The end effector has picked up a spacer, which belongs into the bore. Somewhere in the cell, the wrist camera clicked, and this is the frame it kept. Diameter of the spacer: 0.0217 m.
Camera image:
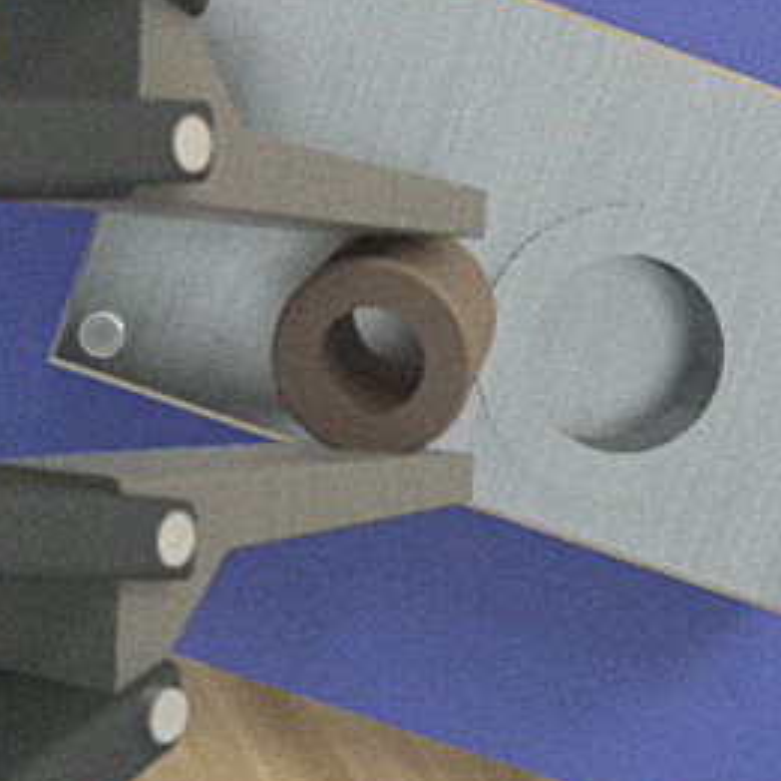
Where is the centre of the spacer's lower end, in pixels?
(403, 314)
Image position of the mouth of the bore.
(625, 354)
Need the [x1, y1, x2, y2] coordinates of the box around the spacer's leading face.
[312, 222, 496, 404]
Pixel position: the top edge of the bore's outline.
(626, 254)
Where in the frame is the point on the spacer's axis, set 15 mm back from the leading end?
(381, 345)
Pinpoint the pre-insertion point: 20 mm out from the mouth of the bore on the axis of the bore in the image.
(658, 370)
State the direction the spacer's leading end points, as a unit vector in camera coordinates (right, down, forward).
[0.16, -0.26, 0.95]
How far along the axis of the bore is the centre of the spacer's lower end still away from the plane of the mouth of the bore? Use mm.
Hard to tell from nearly end-on: roughly 7 to 31 mm. A look from the side would settle it.
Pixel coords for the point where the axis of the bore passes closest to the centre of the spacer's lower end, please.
(643, 363)
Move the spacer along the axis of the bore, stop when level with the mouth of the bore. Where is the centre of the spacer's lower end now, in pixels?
(397, 308)
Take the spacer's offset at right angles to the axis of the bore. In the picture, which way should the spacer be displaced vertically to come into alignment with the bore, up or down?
Down
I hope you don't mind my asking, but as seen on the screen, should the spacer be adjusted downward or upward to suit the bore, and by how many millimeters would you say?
Downward, 5.9 mm
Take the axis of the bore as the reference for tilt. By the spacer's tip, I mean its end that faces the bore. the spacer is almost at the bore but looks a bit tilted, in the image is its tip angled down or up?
its tip is angled up.
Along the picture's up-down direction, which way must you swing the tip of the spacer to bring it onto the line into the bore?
Downward
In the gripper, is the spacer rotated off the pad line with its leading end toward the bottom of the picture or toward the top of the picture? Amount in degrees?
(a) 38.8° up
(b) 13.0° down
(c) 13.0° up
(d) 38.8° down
c
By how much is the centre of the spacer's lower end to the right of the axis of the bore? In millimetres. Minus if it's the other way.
-28.2
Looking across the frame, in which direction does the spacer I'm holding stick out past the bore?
To the left.
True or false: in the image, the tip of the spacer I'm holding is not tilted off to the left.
True
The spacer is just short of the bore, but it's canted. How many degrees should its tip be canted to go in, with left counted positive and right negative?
+12.5°
